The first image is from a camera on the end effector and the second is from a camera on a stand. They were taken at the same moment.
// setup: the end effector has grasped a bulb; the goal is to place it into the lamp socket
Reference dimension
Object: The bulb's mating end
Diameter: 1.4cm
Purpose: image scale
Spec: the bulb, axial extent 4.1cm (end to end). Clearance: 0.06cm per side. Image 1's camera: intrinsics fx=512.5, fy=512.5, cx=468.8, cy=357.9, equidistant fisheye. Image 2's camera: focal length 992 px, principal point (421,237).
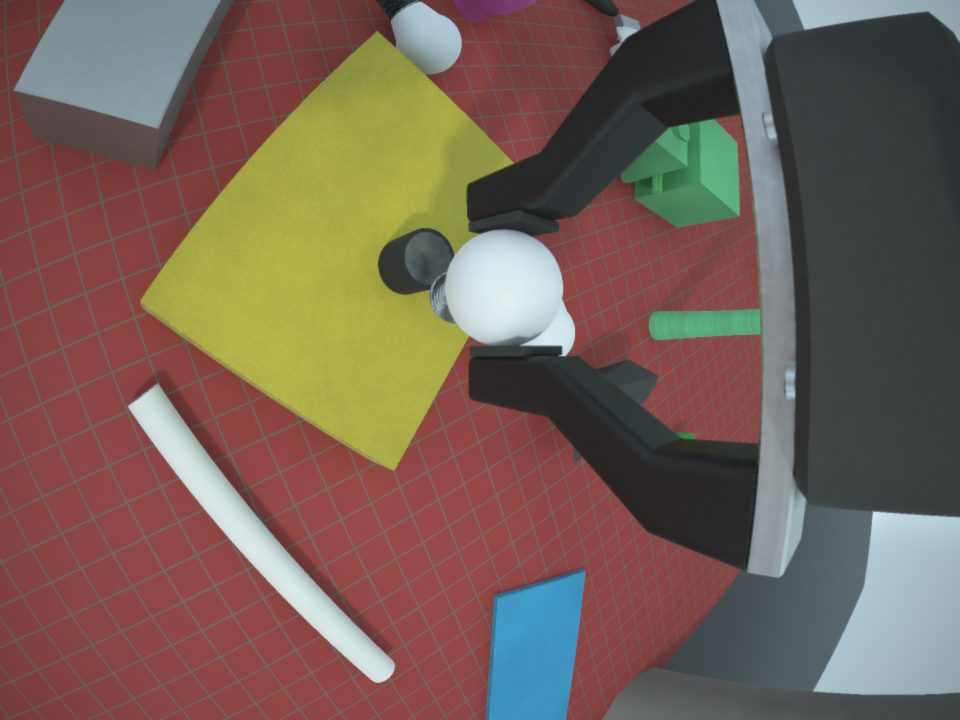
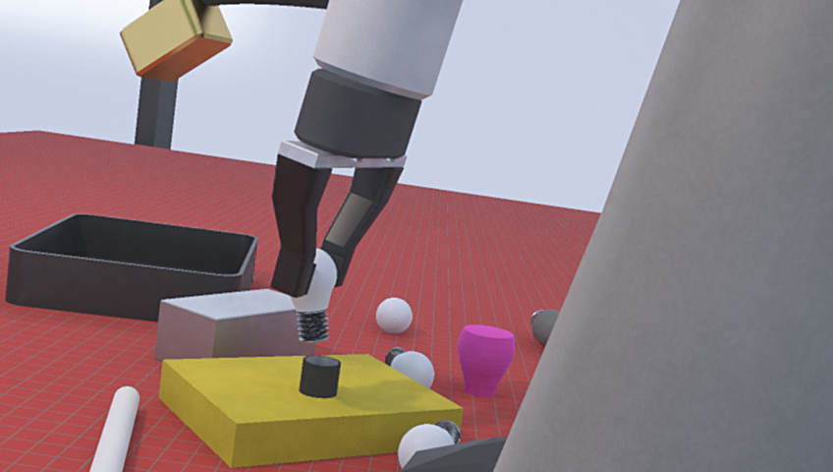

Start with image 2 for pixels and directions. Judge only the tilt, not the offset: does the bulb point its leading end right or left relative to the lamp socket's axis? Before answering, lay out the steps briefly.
Leading end at (314,339)
20 mm back along its center line: (310,295)
If it were straight, that would be at (319,296)
The difference has a component of 9.3 px left
At about 2.27 px/mm, that's 9.3 / 2.27 = 4.1 mm
Its tail end leans asin(4.1 / 20) = 12° that way, so its leading end points right
Answer: right
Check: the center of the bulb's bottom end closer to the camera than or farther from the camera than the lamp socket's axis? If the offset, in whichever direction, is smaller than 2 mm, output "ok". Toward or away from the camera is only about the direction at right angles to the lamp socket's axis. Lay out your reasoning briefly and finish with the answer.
Image 2: leading end at (314,339), lamp socket at (322,360)
Image 1: leading end at (453,296), lamp socket at (428,258)
Let g be the gap along the axis, d the offset away from image 2's camera, and s the offset to the right in image 2
s ≈ -4.8 mm
In image 2 it looks 8.8 mm out along the axis: 0.96 g + 0.27 d = 8.8
In image 1 it looks 11.5 mm across the axis (down is positive): -1.0 d - 0.1 s = 11.5
Solving: g = 12.3 mm, d = -11.0 mm
Answer: closer
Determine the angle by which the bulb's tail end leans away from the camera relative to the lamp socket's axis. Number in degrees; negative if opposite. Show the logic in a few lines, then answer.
Leading end at (314,339)
20 mm back along its center line: (310,295)
If it were straight, that would be at (319,296)
The difference has a component of 0.5 px farther from the camera
At about 0.46 px/mm, that's 0.5 / 0.46 = 1.1 mm
Its tail end leans asin(1.1 / 20) = 3° that way, so its leading end points closer to the camera
Answer: 3
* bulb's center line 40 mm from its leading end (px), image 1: (528,284)
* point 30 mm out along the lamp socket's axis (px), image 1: (493,238)
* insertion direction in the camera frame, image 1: [-0.57, -0.01, 0.82]
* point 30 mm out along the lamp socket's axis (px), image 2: (330,297)
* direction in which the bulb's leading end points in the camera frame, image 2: [0.07, 0.99, 0.09]
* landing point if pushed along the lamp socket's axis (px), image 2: (310,366)
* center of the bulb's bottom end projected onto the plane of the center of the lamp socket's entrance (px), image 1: (430,301)
